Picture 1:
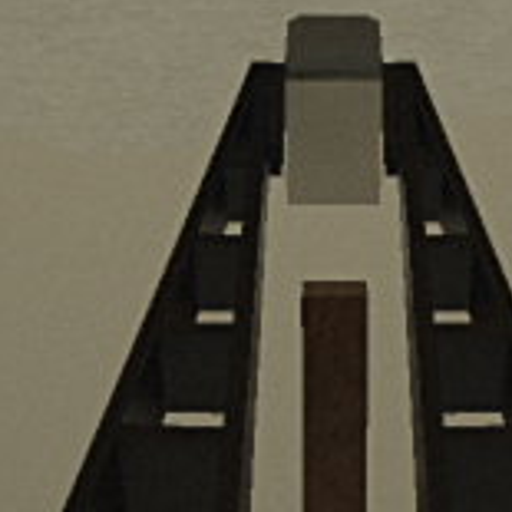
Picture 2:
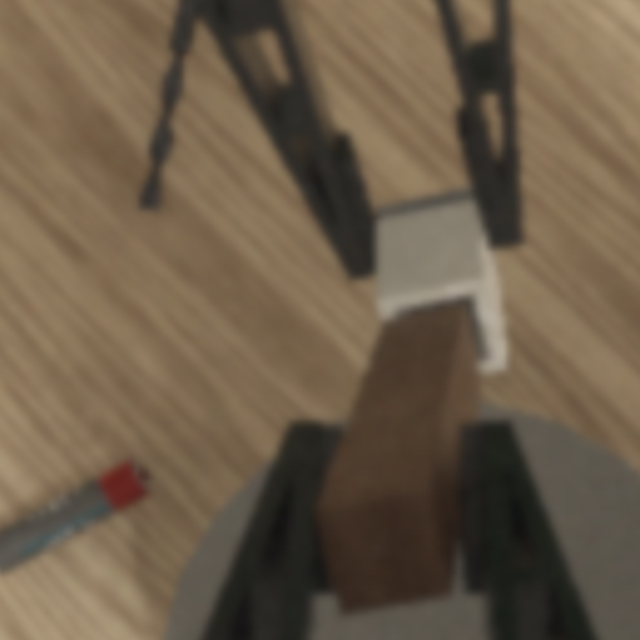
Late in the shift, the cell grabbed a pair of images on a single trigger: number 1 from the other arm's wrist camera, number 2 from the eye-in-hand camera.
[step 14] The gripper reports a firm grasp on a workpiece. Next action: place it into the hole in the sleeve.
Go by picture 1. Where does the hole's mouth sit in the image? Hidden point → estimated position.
(333, 183)
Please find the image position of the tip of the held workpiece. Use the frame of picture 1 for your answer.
(334, 288)
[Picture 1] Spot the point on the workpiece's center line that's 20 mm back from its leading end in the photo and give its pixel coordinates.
(334, 420)
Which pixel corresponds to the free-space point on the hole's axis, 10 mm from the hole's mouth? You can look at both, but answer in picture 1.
(333, 243)
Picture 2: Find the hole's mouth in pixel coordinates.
(442, 335)
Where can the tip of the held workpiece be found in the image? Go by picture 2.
(433, 350)
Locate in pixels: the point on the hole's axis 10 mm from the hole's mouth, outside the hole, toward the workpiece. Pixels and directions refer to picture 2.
(444, 383)
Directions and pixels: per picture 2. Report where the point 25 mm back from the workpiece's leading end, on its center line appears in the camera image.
(418, 412)
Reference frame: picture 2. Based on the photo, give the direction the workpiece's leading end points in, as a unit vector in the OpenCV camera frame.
[0.08, -0.04, 1.00]
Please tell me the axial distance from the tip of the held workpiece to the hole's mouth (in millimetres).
13.5
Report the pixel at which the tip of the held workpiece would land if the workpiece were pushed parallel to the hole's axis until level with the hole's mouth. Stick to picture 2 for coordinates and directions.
(430, 286)
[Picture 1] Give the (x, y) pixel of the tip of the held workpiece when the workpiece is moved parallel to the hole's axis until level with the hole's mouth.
(334, 206)
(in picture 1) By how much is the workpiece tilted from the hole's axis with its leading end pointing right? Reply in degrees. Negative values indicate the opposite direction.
0
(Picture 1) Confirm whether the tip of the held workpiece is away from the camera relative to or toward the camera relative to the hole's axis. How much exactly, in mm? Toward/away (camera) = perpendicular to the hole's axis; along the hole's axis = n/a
6.7 mm toward
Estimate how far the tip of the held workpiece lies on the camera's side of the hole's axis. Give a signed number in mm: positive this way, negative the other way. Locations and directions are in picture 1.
6.7
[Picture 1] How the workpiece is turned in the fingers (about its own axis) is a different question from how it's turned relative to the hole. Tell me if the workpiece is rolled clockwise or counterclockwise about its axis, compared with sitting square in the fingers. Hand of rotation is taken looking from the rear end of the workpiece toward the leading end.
counterclockwise
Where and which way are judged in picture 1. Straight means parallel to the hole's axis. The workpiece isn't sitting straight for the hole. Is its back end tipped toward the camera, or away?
Toward
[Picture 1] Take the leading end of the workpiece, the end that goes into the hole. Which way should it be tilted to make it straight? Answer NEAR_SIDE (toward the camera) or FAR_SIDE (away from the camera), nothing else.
NEAR_SIDE
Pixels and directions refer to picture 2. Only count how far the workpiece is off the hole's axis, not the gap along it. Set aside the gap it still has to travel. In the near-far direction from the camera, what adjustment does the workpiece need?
Move it farther from the camera.
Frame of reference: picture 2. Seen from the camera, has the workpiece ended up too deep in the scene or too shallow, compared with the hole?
Too shallow
